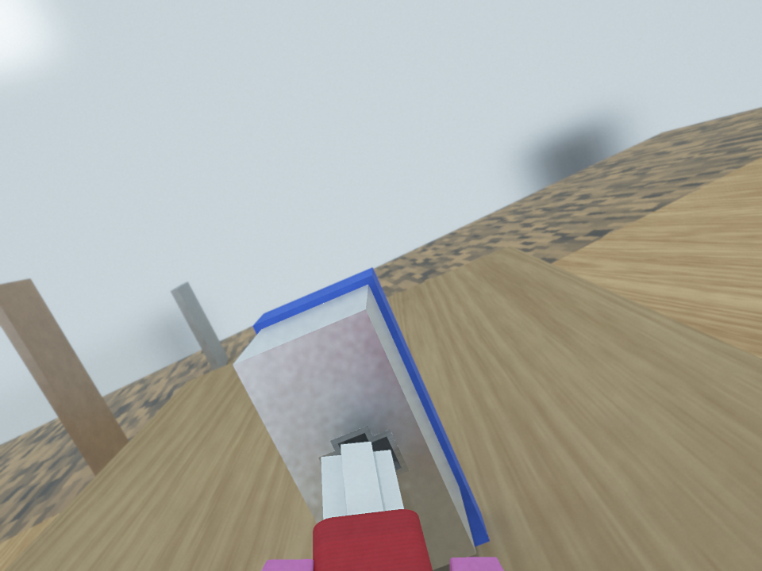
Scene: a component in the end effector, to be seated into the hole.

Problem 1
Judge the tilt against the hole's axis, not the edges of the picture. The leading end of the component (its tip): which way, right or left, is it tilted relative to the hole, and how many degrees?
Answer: Left, 9°
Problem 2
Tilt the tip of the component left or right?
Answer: Right
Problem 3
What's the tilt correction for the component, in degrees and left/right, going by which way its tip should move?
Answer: 9° right
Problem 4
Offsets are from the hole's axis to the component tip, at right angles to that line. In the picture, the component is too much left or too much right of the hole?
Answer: Too much left
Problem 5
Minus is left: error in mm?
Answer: -1.3 mm
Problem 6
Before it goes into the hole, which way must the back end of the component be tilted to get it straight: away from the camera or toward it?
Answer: The back end must be tilted 10° toward the camera.
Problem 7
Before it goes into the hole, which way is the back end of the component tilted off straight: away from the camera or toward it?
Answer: The back end is tilted 10° away from the camera.
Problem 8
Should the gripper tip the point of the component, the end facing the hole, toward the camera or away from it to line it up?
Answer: Away from it
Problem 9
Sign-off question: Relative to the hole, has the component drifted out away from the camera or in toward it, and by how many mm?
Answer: In toward the camera, 2.3 mm
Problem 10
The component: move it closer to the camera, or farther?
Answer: Farther
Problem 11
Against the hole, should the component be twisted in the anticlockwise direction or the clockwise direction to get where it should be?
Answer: anticlockwise
